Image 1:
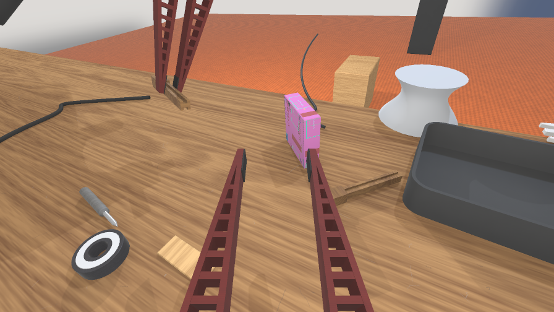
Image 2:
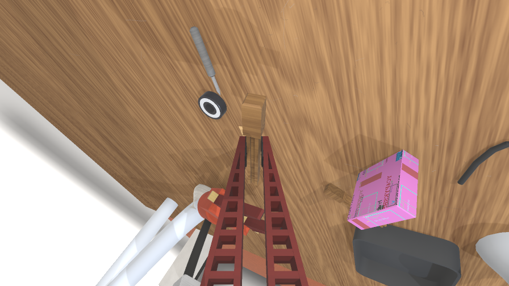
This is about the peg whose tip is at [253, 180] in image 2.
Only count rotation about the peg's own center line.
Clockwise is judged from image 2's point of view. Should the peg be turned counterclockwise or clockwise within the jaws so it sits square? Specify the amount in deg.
Counterclockwise, 16°
